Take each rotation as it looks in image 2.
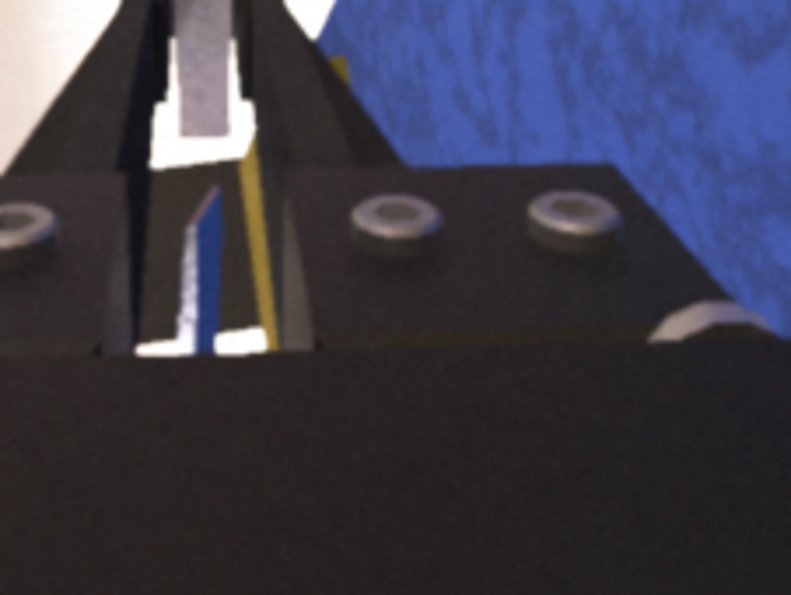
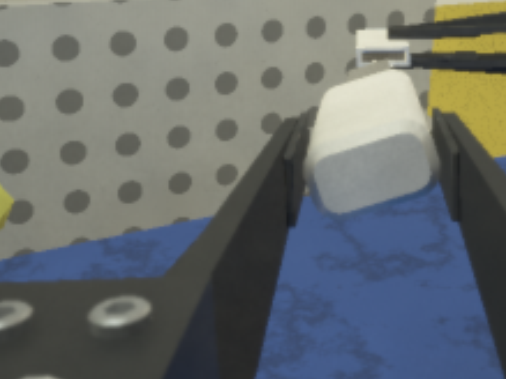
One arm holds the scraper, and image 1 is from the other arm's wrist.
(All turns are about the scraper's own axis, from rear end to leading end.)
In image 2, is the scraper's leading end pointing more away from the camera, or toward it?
Away
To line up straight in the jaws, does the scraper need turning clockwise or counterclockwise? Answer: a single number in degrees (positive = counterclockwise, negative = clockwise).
-16
